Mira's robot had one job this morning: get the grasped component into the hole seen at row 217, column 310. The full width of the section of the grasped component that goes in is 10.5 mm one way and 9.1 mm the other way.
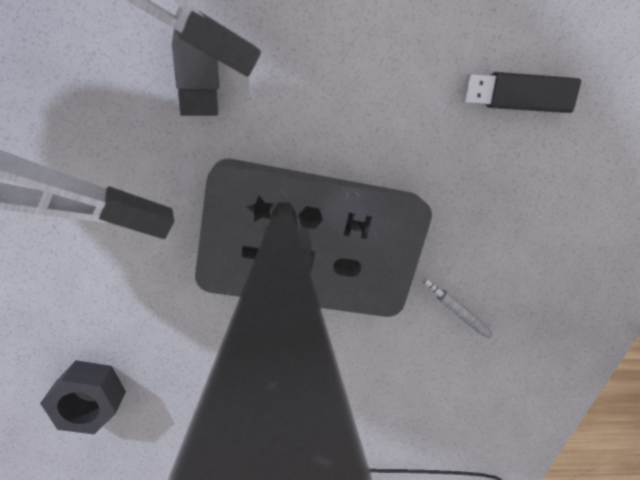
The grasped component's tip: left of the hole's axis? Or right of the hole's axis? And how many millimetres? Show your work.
Tip at (283, 212), hole at (310, 217)
Gap along the axis ≈ 11.4 mm
Pushed straight in, it lands at (283, 205)
Its miss has a component of 24.8 px left
Scale that way ≈ 2.2 px/mm
Offset = 24.8 / 2.2 = 11.3 mm
Final answer: 11.3 mm left
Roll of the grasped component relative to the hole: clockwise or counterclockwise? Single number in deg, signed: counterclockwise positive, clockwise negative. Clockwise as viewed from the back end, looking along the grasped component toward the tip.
7
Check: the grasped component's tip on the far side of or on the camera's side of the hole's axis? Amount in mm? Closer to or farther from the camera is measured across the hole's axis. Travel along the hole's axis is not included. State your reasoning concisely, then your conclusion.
Tip at (283, 212), hole at (310, 217)
Gap along the axis ≈ 11.4 mm
Pushed straight in, it lands at (283, 205)
Its miss has a component of 16.5 px towards the camera
Scale that way ≈ 2.1 px/mm
Offset = 16.5 / 2.1 = 7.9 mm
Final answer: 7.9 mm to the camera's side
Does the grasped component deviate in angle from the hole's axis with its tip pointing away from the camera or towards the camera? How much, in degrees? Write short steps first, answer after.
If it were straight, the grasped component would be seen about 18° from end-on
It's seen about 18° from end-on
Its back end leans 18 - 18 = 0°
Final answer: 0°
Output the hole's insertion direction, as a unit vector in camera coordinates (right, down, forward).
[-0.09, -0.36, 0.93]
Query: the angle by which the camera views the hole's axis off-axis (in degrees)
19
